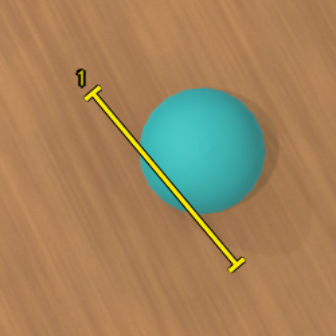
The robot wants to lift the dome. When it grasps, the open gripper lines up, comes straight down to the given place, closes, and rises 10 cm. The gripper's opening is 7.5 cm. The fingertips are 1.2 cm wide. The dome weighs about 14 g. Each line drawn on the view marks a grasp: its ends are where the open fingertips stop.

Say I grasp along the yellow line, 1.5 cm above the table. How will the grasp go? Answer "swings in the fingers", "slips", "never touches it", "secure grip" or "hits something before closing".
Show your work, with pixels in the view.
Open fingertips: [92, 93] and [236, 264]
Way in: clear.
The fingers overlap it by 0.5 cm from their tips.
They meet a corner or a slope.
That's too steep for friction to hold.
Answer: slips
